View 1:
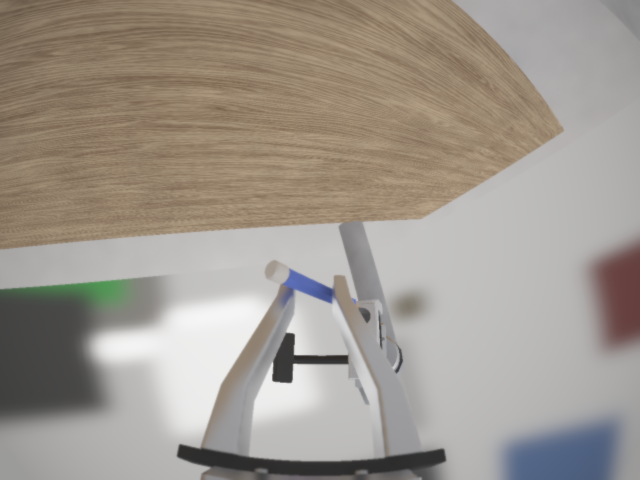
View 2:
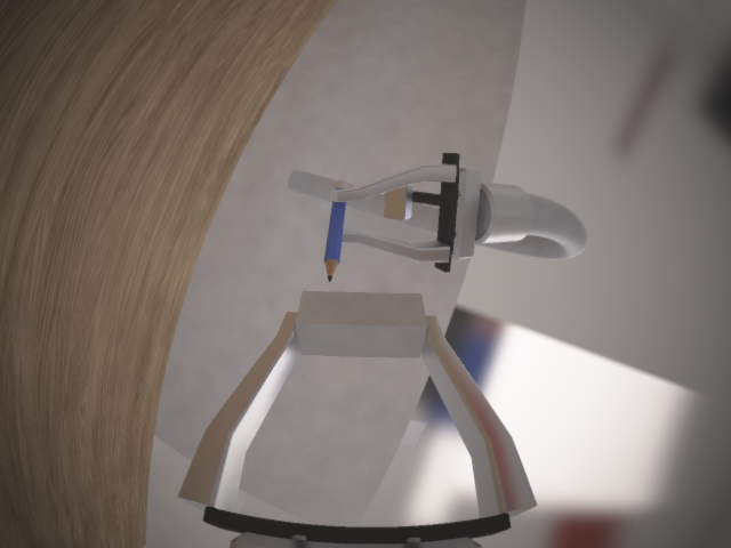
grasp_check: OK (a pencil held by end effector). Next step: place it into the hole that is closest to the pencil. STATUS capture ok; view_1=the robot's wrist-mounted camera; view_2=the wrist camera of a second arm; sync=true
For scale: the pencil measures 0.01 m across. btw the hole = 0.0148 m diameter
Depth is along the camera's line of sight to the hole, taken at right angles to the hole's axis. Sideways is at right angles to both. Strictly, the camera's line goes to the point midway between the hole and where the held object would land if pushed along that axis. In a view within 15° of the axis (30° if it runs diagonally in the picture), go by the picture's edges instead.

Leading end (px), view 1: x=359, y=308
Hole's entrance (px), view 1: x=361, y=316
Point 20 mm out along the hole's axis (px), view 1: x=357, y=310
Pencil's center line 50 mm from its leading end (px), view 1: x=319, y=290
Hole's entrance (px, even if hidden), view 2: x=325, y=307
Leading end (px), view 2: x=329, y=281
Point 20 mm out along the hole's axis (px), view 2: x=329, y=283
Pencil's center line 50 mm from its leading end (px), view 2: x=336, y=220
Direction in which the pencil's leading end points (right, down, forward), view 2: [-0.03, 0.83, -0.55]
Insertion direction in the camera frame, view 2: [-0.01, 0.60, -0.80]
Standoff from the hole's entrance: 25 mm
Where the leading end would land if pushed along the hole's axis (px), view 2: x=325, y=310
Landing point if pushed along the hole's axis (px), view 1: x=364, y=315
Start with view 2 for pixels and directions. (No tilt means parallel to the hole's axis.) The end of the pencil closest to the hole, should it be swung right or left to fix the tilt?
It should be swung left.
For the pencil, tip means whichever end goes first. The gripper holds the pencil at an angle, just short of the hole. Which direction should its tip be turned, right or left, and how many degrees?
Left, 2.1 degrees
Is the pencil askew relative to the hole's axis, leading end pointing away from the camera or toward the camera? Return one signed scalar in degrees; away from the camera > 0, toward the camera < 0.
19.4
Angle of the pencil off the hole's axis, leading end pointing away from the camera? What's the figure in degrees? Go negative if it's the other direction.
19.4
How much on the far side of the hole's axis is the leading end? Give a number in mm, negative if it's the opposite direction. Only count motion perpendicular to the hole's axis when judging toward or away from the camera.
2
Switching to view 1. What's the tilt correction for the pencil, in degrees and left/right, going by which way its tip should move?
17.8° left
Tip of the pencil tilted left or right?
Right
